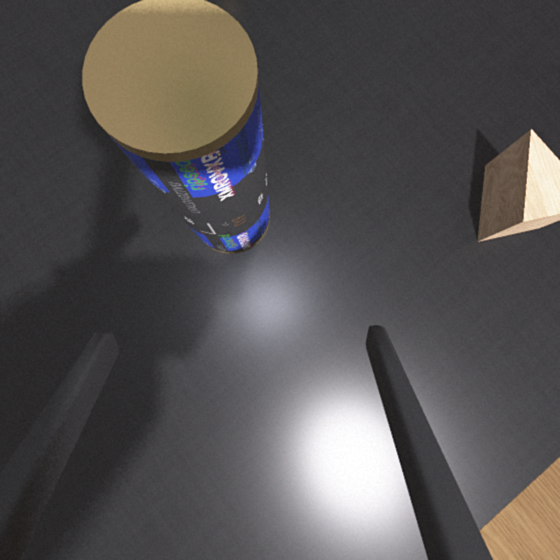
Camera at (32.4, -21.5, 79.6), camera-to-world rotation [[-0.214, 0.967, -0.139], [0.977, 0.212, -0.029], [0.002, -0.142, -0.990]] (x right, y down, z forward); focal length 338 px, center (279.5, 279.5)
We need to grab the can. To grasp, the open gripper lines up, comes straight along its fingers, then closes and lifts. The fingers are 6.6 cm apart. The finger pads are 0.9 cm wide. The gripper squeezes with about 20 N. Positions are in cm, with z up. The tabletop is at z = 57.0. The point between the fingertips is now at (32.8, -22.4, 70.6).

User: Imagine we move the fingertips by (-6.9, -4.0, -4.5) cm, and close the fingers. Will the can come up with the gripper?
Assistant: Yes

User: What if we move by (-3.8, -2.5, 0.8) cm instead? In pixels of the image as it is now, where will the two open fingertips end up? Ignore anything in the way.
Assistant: (51, 173) and (306, 168)
